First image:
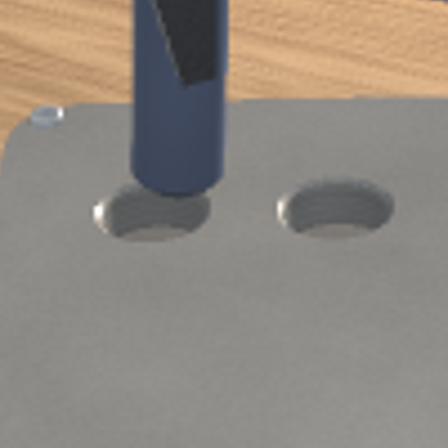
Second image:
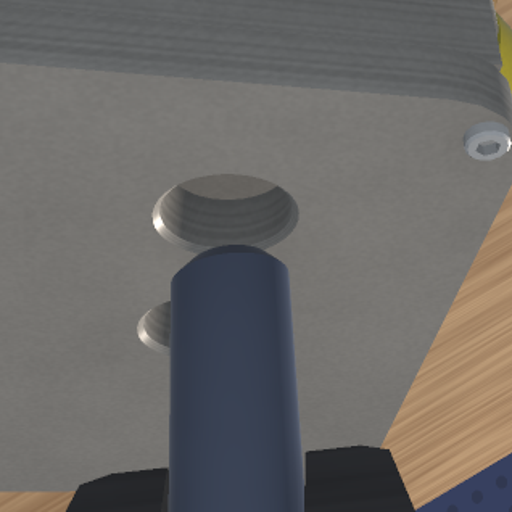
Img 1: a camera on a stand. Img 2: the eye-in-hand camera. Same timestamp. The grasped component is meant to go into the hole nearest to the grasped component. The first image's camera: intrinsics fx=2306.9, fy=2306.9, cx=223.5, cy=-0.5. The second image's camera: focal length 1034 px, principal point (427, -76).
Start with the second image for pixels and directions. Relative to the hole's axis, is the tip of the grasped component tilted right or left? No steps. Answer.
left
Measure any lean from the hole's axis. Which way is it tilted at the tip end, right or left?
left
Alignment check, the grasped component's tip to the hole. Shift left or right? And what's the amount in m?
left, 0.0006 m
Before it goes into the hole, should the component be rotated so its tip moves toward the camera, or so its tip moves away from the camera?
It should be rotated so its tip moves away from the camera.
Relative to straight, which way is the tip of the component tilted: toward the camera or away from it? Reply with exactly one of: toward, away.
toward
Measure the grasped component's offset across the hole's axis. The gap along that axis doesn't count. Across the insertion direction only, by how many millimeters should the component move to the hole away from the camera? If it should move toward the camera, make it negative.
-3.6 mm
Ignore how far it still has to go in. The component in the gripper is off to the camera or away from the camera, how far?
Away from the camera, 3.6 mm.
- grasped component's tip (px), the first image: (177, 183)
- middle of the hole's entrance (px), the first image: (153, 210)
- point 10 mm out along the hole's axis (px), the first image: (148, 147)
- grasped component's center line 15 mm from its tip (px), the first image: (179, 83)
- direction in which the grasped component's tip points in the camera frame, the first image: [-0.03, 0.93, 0.38]
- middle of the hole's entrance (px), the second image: (226, 217)
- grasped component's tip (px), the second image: (230, 264)
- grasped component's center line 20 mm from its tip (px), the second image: (236, 454)
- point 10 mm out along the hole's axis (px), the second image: (222, 299)
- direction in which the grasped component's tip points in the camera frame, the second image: [-0.16, -0.72, 0.68]
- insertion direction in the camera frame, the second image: [-0.10, -0.66, 0.75]
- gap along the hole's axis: 0.0037 m
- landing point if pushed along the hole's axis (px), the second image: (231, 234)
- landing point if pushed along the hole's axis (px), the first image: (178, 206)
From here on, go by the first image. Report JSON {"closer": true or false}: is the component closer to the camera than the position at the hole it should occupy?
{"closer": false}
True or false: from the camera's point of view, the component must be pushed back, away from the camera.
False
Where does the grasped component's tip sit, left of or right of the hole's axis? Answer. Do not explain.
right
